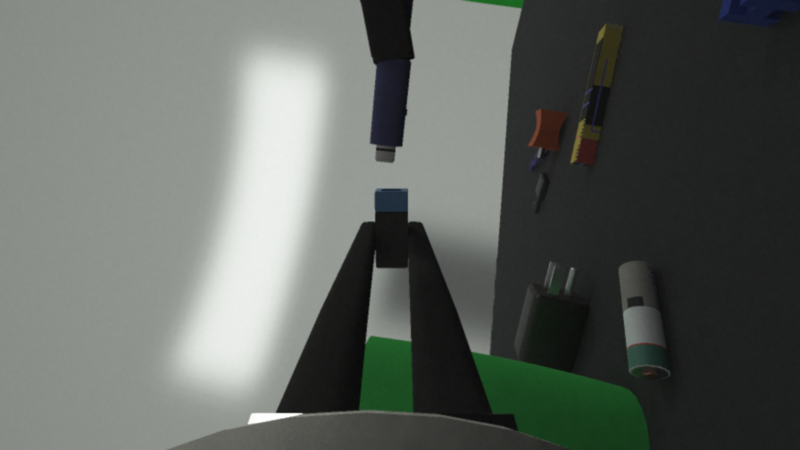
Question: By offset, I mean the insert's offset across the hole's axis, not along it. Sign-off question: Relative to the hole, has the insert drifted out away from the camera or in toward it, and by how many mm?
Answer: Out away from the camera, 5.2 mm
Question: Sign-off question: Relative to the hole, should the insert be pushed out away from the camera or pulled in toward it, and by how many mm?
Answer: In toward the camera, 5.2 mm
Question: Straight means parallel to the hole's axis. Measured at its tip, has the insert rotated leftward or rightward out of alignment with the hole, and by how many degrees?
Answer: Leftward, 6°
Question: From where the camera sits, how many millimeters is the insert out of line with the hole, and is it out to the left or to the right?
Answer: 2.6 mm, to the left
